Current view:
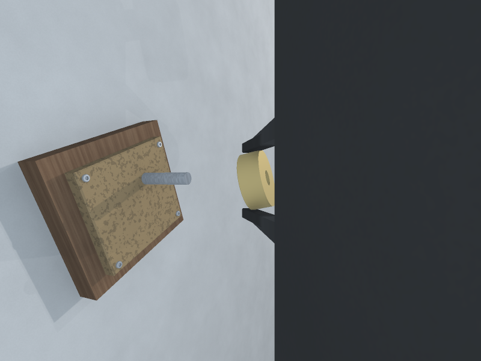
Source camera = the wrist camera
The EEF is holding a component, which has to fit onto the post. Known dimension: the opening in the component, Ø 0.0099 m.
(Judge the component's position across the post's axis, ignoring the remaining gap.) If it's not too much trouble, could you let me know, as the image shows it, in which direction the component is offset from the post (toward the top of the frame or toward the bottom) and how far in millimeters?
Toward the bottom of the frame, 2.6 mm
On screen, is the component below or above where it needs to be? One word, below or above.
below
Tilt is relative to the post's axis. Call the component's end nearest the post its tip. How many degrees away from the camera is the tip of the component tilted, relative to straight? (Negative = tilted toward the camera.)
-6°
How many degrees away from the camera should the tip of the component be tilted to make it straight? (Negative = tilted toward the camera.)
6°
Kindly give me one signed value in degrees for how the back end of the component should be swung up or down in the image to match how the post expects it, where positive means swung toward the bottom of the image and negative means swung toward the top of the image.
+12°
